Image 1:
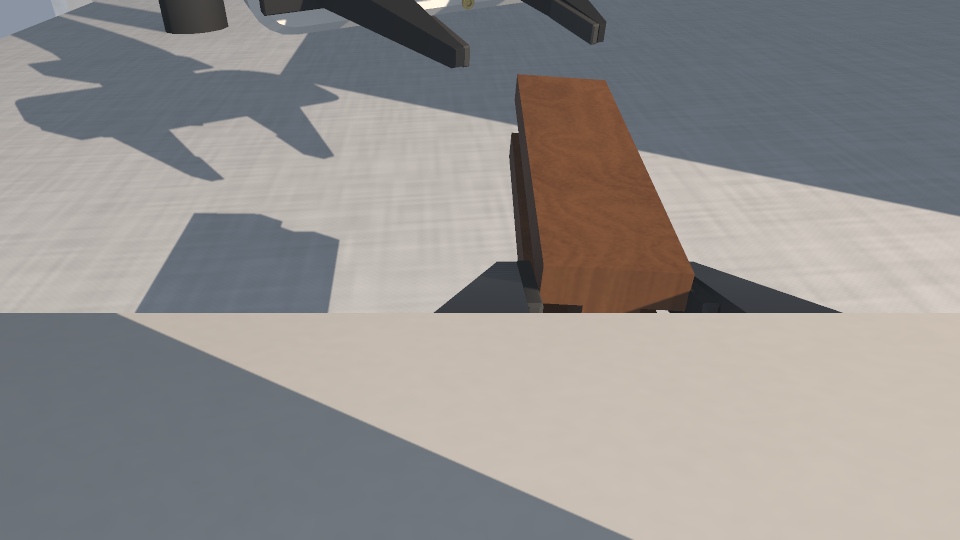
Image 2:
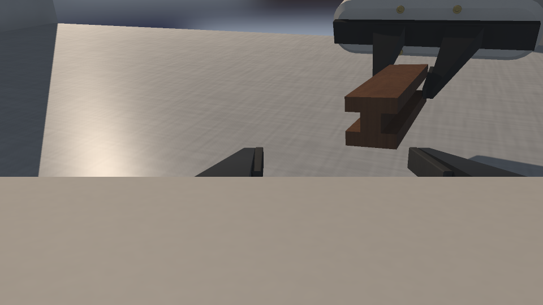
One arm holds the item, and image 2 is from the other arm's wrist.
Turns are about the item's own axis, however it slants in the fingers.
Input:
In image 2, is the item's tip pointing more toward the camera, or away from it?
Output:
toward
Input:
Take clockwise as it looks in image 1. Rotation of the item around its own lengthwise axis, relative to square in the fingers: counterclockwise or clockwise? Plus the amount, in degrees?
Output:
clockwise, 4°
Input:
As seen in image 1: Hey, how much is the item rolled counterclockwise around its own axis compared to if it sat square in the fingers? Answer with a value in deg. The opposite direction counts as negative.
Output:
-4
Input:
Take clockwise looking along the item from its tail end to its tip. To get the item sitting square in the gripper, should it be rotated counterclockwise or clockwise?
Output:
counterclockwise
